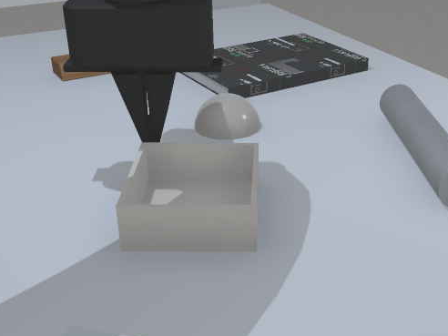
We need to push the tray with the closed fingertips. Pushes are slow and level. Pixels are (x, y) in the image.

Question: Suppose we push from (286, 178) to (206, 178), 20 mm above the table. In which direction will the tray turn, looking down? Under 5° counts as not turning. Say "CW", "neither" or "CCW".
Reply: CCW

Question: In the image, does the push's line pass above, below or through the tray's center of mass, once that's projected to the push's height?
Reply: Above it

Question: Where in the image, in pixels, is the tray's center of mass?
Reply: (195, 199)

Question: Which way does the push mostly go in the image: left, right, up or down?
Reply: left
